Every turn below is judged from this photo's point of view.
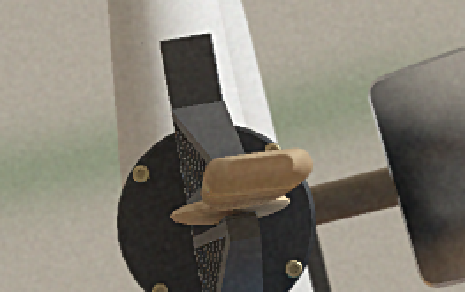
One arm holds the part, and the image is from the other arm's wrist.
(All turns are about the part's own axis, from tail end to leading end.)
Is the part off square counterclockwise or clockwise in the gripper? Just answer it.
Clockwise
